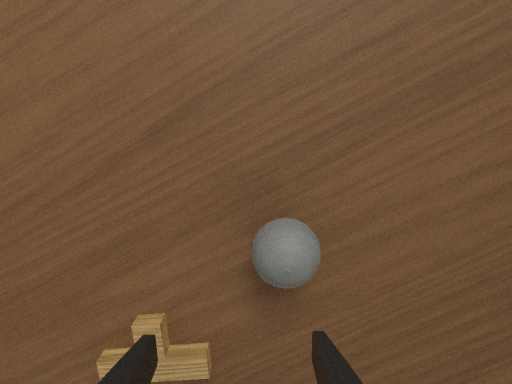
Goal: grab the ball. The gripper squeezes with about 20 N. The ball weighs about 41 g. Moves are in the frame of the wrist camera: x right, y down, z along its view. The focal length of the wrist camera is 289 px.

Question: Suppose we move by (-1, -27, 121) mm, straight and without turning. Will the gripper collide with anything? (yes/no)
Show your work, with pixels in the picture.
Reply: Path of the gripper's tip: (234, 345) to (243, 238)
Height above the table: 117 mm to -7 mm
After 67 mm, a finger hits the ball at (292, 266).
Answer: yes

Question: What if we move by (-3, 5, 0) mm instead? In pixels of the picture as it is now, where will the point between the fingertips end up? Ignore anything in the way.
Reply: (227, 357)

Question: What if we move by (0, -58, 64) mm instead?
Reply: (241, 204)

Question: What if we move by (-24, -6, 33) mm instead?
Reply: (194, 302)
